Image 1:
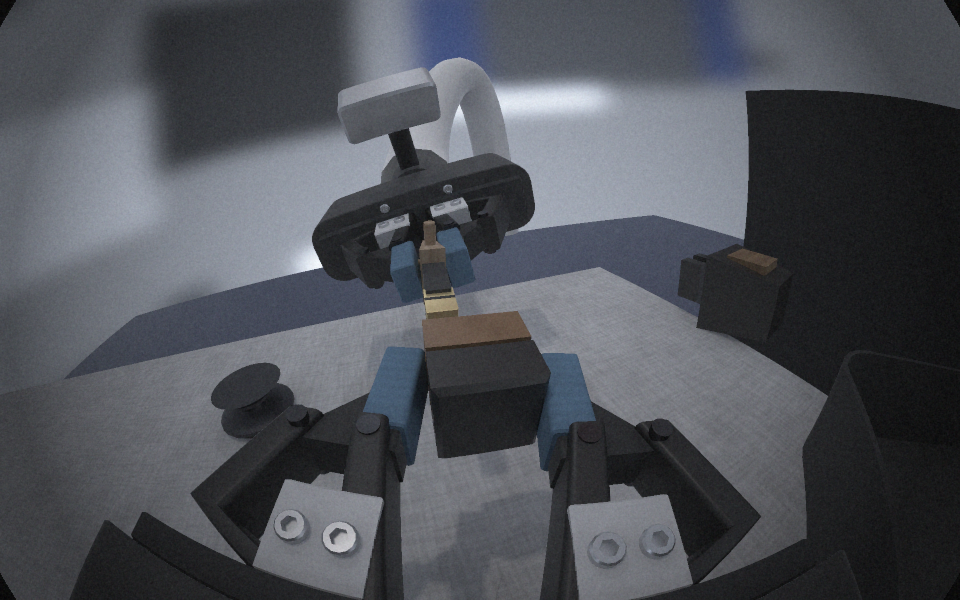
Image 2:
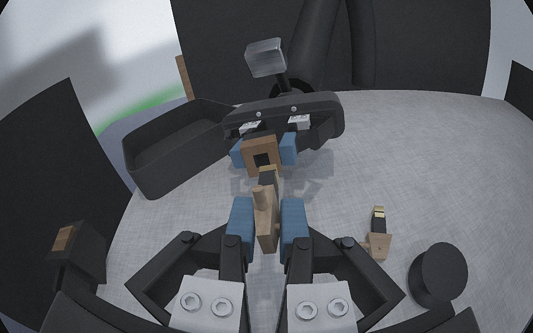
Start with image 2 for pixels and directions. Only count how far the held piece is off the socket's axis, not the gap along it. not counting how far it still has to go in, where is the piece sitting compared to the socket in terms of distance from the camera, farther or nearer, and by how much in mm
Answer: nearer, 1.0 mm
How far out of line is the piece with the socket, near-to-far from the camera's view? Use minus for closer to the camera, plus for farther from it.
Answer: -1.0 mm
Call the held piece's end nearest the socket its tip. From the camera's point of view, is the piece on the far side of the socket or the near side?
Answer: The near side
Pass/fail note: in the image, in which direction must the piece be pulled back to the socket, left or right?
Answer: Left
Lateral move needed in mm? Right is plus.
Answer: -5.1 mm
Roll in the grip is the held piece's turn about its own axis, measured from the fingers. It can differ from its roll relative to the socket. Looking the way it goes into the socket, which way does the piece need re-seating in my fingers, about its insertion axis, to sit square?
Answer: Clockwise
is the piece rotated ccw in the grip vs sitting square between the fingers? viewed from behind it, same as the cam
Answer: yes
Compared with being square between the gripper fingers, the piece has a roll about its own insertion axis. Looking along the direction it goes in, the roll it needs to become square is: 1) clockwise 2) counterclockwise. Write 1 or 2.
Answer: 1
